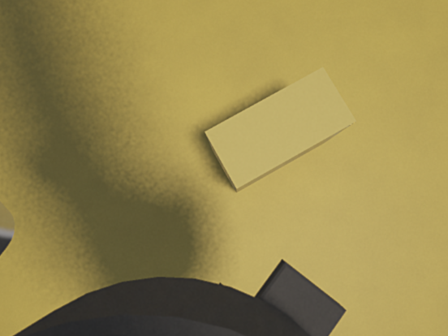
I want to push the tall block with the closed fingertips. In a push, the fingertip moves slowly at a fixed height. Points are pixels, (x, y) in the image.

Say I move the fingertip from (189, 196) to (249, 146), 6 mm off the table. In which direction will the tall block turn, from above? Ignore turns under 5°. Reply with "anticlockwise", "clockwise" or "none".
clockwise
